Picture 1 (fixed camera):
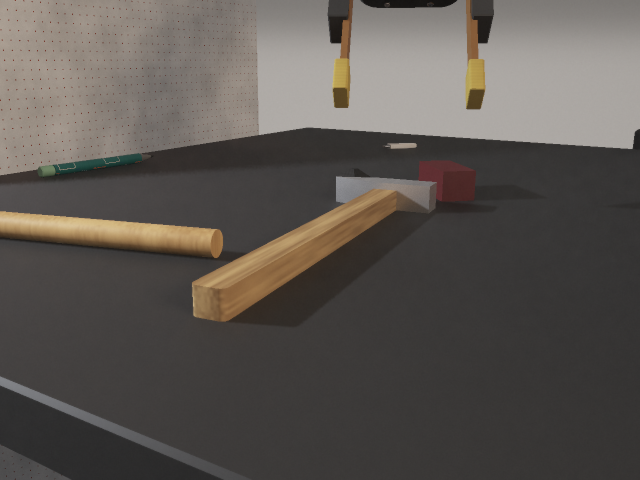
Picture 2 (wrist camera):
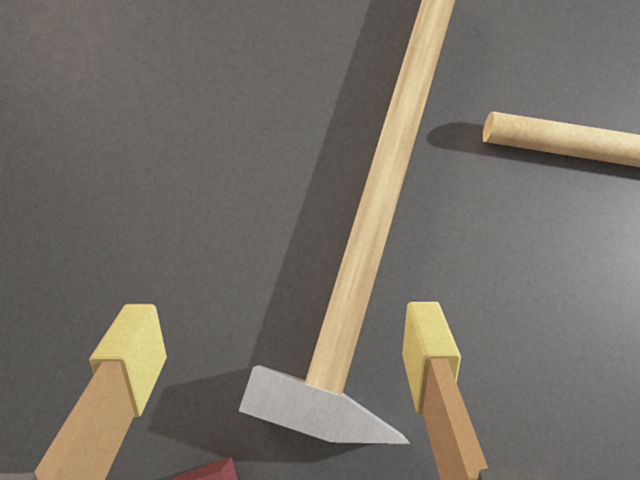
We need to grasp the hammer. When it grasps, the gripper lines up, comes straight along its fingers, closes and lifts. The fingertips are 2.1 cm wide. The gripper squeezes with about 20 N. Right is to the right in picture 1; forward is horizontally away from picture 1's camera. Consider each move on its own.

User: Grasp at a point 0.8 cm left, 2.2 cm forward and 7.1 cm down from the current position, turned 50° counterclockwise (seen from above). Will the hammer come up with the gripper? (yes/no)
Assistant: no

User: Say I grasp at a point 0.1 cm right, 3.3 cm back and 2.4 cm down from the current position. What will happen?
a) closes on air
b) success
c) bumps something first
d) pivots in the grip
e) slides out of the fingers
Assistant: a
